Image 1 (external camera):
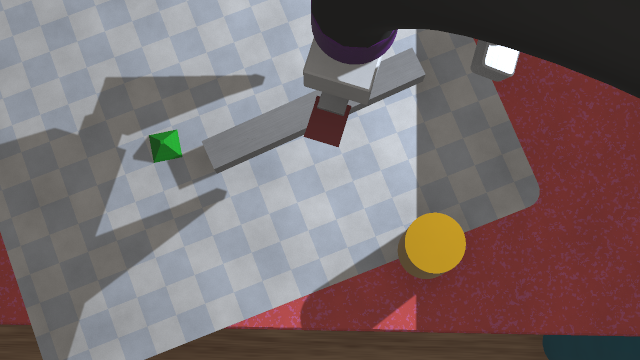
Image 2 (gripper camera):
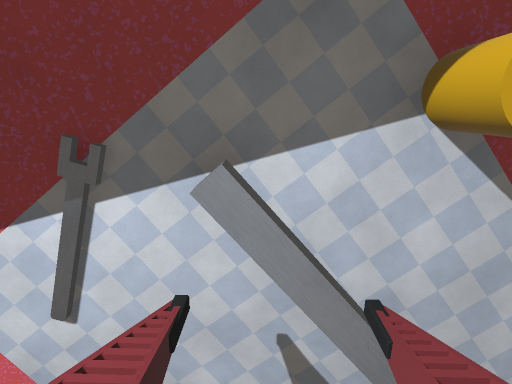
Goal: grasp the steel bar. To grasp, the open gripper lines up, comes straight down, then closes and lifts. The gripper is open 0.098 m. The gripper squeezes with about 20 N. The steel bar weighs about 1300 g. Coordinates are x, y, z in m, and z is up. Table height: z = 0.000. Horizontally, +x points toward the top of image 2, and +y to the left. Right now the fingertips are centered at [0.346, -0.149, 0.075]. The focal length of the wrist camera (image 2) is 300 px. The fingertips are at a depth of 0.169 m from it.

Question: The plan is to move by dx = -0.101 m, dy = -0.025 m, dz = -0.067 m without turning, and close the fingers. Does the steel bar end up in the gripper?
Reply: No

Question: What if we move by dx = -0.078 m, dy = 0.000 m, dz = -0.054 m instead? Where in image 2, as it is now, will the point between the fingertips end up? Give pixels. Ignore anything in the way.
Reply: [271, 346]

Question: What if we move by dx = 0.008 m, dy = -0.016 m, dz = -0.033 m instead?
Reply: [299, 263]

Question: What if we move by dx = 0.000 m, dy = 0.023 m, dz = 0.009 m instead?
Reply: [233, 314]

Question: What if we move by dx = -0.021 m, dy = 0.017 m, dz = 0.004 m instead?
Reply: [246, 340]

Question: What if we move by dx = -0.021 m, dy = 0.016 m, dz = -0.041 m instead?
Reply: [251, 293]

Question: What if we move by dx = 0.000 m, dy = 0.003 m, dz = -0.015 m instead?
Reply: [270, 289]

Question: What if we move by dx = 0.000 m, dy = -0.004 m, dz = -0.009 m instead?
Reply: [282, 295]
